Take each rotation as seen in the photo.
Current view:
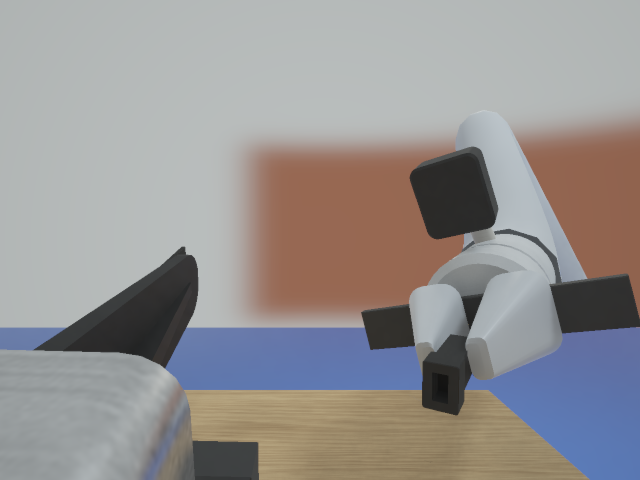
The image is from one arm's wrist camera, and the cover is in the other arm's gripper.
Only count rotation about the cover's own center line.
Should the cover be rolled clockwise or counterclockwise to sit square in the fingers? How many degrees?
15° counterclockwise
